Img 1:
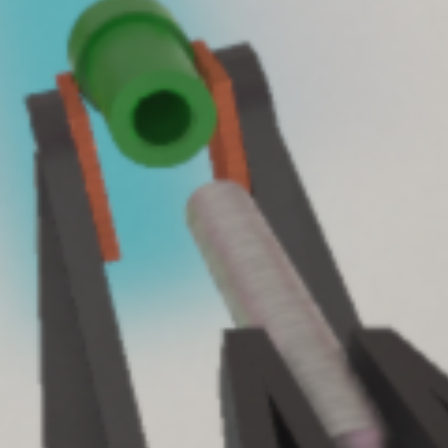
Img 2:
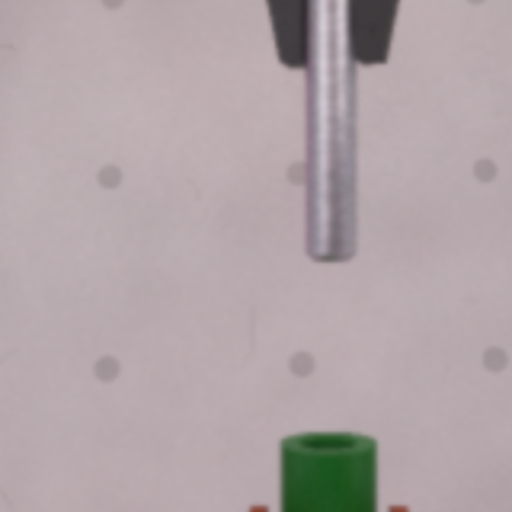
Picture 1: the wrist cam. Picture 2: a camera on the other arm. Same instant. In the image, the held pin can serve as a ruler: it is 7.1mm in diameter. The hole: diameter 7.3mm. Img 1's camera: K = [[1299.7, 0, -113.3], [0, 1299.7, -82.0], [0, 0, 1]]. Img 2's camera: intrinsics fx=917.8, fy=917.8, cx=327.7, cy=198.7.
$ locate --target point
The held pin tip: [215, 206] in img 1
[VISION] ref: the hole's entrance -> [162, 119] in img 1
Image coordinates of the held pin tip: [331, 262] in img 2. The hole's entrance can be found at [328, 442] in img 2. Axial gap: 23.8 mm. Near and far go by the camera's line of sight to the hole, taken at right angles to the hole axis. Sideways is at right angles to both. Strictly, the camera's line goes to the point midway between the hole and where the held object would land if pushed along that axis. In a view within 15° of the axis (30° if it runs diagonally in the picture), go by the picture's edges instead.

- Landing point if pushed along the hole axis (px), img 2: [331, 439]
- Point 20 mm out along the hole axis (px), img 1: [205, 199]
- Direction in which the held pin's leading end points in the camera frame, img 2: [0.00, 1.00, -0.03]
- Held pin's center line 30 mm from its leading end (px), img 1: [314, 388]
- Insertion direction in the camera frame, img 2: [0.00, 1.00, -0.03]
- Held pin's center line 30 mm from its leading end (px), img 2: [330, 41]
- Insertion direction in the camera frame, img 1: [-0.02, -0.27, 0.96]
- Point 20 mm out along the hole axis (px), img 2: [328, 291]
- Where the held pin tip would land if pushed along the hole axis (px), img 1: [163, 109]
